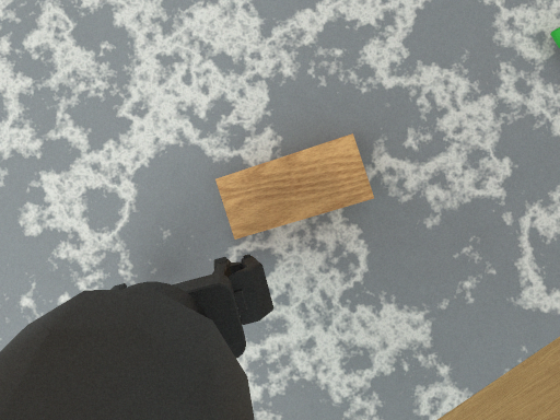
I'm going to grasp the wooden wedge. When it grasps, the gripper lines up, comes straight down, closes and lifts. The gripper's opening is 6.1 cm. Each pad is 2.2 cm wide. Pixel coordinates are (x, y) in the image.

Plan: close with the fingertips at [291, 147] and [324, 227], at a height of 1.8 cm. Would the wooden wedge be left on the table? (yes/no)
no
